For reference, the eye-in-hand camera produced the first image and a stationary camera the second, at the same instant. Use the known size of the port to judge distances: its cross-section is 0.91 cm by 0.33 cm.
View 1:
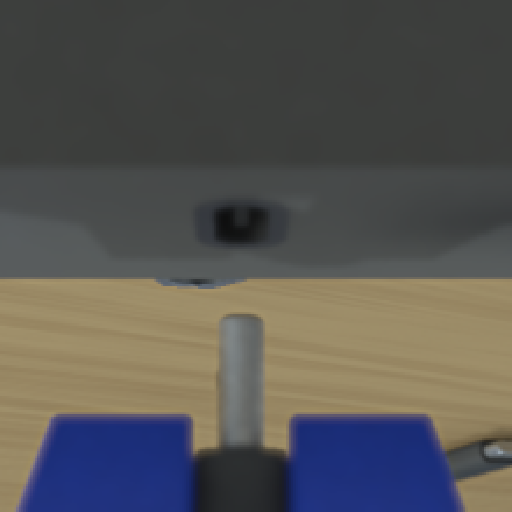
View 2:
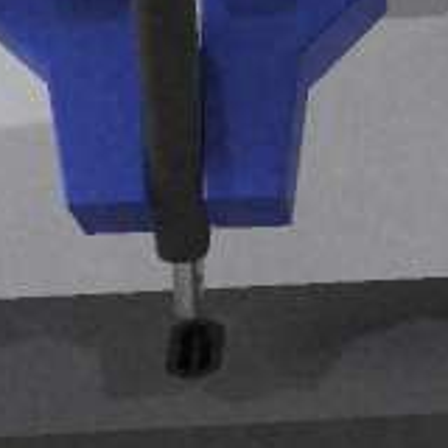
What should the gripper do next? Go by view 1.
It's lined up and straight, so guide it straight in.
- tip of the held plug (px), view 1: x=241, y=327
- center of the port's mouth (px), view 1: x=241, y=225
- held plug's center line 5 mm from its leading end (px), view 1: x=241, y=420
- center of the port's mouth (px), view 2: x=195, y=348
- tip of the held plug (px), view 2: x=190, y=298
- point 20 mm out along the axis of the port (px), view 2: x=179, y=173
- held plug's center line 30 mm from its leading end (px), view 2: x=166, y=25
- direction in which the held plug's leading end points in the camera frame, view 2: [-0.02, 0.89, 0.45]
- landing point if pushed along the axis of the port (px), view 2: x=195, y=348
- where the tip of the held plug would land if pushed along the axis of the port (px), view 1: x=241, y=225
